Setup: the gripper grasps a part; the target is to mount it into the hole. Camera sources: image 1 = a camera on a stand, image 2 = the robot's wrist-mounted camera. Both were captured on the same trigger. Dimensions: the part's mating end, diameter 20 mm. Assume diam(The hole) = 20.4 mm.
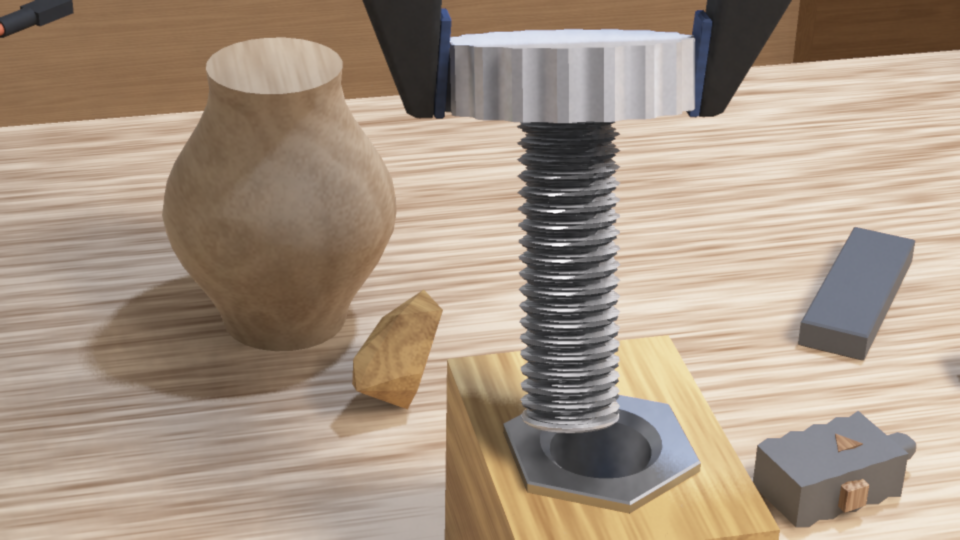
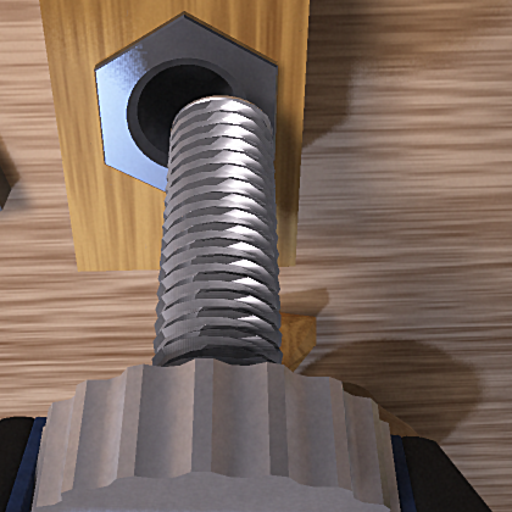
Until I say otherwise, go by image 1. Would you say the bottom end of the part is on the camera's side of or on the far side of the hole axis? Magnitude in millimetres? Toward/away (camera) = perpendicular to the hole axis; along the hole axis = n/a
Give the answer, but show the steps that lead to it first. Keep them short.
Image 1: tip at (570, 419), hole at (601, 441)
Image 2: tip at (221, 131), hole at (188, 117)
Let g be the gap along the axis, d the offset away from image 1's camera, and s the offset to the right in image 1
s ≈ -6.3 mm
In image 1 it looks 3.8 mm out along the axis: 0.81 g + 0.59 d + 0.01 s = 3.8
In image 2 it looks 2.4 mm out along the axis: 0.41 g + 0.89 d - 0.22 s = 2.4
Solving: g = 5.9 mm, d = -1.6 mm
Answer: 1.6 mm to the camera's side
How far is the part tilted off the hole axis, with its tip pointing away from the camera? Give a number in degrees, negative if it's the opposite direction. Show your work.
If it were straight, the part would be seen about 55° from end-on
It's seen about 74° from end-on
Its back end leans 74 - 55 = 19° away from the camera, so its tip points towards the camera
Answer: -19
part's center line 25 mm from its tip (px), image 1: (569, 295)
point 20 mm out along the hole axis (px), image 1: (606, 357)
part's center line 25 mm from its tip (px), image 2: (219, 234)
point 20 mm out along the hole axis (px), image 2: (186, 164)
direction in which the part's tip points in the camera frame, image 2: [0.01, -0.79, 0.61]
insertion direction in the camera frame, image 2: [-0.03, -0.54, 0.84]
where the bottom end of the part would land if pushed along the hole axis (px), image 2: (220, 119)
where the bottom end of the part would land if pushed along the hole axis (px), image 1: (568, 443)
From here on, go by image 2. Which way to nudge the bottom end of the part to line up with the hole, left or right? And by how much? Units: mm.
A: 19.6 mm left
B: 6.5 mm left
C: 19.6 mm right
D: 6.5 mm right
B
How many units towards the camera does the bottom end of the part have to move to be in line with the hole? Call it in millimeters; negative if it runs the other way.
0.4
